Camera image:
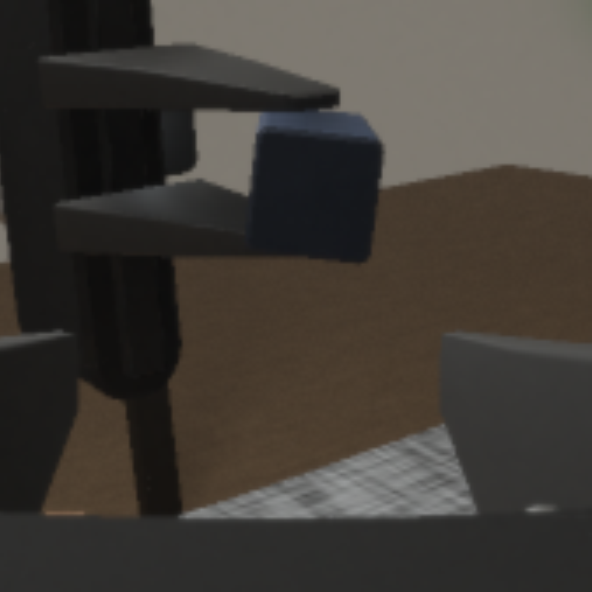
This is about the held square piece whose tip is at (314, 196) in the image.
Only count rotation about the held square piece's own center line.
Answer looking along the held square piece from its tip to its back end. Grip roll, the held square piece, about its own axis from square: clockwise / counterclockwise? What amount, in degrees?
clockwise, 11 deg
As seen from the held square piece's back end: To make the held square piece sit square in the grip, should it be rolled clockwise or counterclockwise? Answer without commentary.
clockwise
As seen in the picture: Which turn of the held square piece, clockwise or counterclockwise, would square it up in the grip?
counterclockwise
